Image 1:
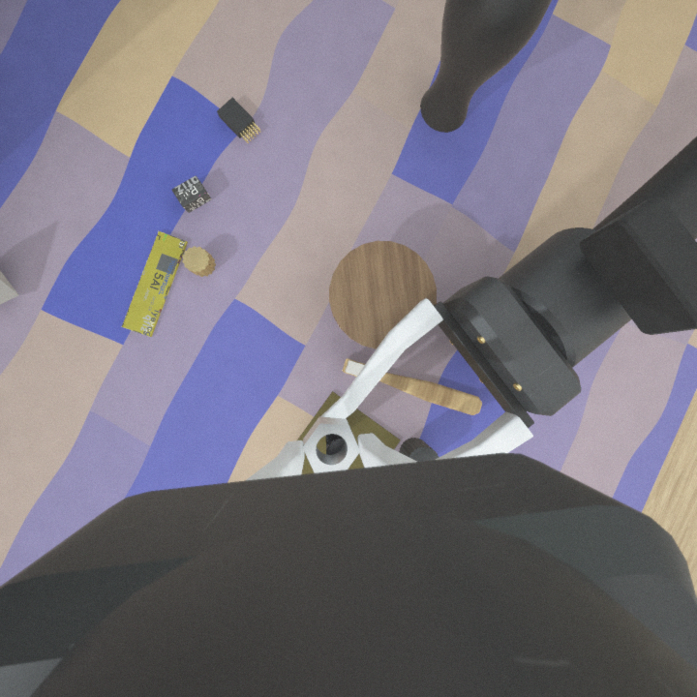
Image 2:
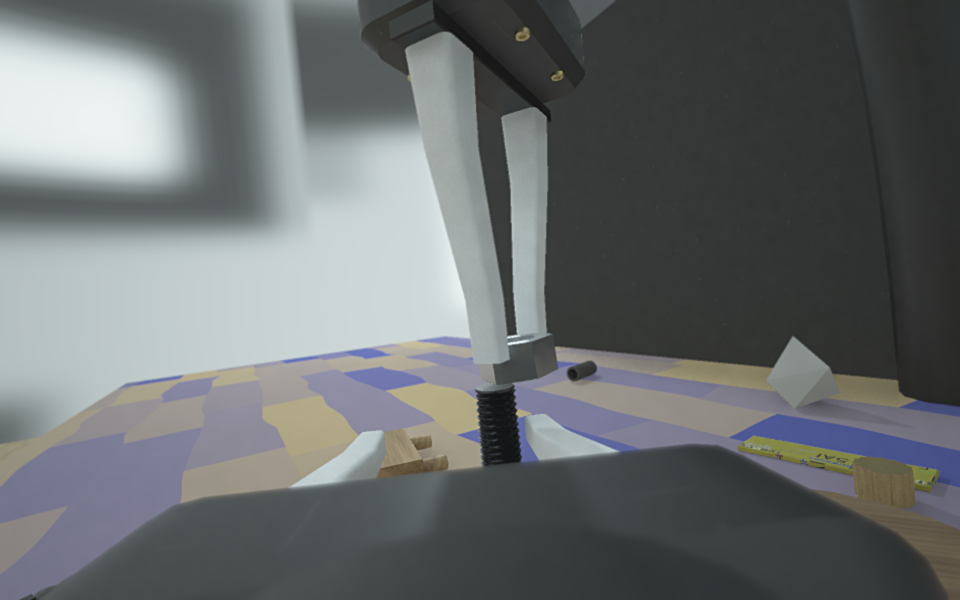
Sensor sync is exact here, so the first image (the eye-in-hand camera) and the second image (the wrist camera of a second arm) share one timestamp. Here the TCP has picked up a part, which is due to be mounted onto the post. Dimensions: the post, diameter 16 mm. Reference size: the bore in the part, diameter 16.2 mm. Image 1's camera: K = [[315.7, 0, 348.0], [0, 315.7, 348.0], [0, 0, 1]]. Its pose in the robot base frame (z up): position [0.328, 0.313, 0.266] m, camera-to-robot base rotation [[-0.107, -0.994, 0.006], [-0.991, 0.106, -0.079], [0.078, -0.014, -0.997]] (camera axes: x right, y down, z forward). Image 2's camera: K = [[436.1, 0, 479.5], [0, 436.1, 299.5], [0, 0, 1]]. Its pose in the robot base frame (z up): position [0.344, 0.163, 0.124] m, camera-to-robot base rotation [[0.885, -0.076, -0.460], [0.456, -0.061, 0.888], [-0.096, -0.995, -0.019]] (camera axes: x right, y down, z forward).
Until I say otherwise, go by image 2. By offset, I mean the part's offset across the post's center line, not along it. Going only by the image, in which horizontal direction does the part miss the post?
Rightward
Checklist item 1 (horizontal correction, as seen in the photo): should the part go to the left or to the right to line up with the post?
Left
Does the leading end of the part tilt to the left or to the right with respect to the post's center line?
right
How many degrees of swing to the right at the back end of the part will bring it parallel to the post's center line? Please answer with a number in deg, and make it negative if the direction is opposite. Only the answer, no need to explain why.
4
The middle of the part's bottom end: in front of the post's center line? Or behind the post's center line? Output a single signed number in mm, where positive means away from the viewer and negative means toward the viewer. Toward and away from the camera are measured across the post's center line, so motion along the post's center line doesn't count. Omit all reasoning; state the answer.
0.6
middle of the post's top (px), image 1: (340,453)
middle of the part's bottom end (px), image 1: (330,440)
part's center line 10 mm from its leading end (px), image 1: (331,446)
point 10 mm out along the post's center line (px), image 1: (341,459)
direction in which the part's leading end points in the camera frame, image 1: [-0.11, -0.05, 0.99]
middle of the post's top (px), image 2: (494,386)
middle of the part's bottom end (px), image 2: (519,375)
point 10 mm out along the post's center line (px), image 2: (491,360)
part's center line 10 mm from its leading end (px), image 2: (515,349)
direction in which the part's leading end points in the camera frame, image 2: [0.16, 0.99, 0.01]
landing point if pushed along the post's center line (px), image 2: (520,383)
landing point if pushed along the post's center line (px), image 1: (330,438)
